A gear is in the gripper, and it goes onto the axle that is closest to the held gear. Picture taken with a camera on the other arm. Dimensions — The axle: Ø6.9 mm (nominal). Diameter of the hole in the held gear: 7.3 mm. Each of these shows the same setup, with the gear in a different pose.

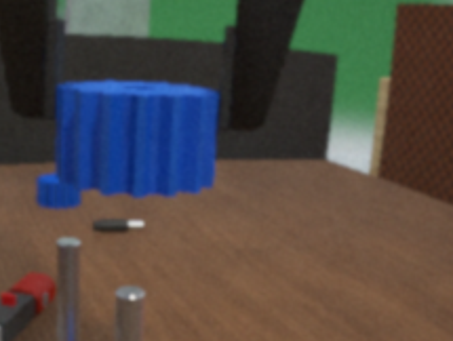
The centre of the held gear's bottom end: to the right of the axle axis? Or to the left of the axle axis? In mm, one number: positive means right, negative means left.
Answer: 0.0
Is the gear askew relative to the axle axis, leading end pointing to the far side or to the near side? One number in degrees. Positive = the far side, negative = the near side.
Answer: 1
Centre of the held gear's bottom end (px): (135, 177)

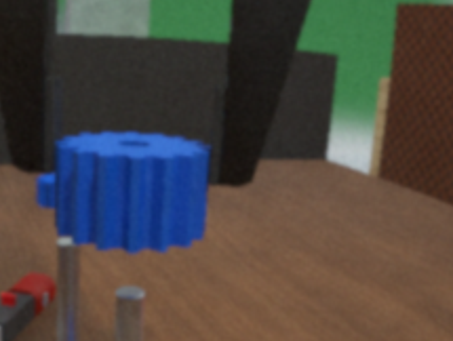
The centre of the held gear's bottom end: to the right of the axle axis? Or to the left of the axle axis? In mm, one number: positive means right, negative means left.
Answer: -0.7
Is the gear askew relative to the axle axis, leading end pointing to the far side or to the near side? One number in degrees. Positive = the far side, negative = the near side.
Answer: 0
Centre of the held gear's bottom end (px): (130, 228)

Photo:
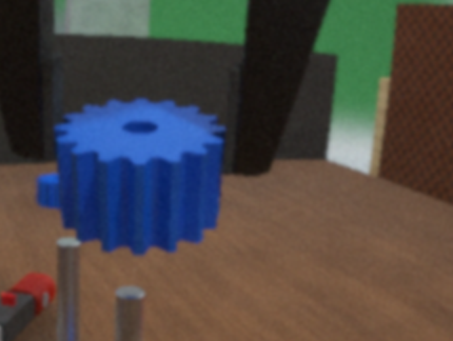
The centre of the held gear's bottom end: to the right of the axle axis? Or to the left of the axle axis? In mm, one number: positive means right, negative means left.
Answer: 1.3
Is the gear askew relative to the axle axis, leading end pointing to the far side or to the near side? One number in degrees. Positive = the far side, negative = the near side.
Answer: 14
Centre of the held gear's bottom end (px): (139, 211)

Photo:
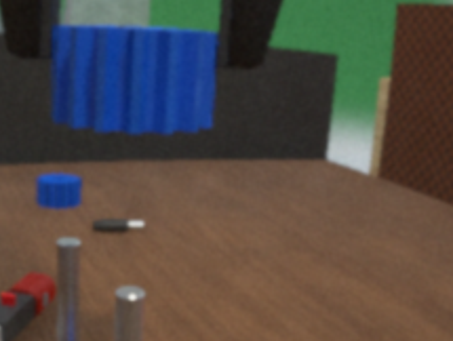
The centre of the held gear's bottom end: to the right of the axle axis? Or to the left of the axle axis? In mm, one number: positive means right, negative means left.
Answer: -1.3
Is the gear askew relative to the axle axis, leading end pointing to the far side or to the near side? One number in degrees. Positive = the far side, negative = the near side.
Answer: 2
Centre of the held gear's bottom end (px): (131, 119)

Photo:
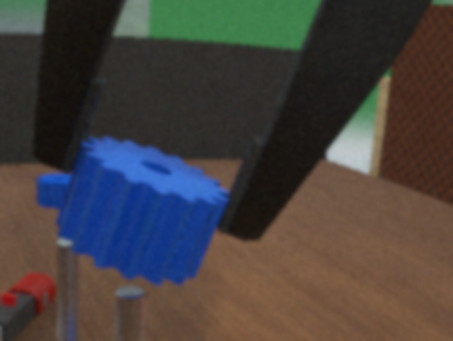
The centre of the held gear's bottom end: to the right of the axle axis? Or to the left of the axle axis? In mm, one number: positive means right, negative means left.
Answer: -1.2
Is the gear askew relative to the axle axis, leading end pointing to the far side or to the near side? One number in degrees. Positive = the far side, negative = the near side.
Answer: 4
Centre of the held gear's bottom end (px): (127, 245)

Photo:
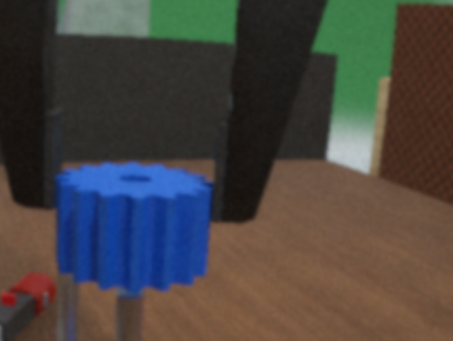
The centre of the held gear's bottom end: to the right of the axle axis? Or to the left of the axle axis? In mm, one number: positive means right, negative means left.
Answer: 0.0
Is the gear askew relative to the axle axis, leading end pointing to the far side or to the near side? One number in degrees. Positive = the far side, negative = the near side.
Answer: 0
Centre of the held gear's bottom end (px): (131, 263)
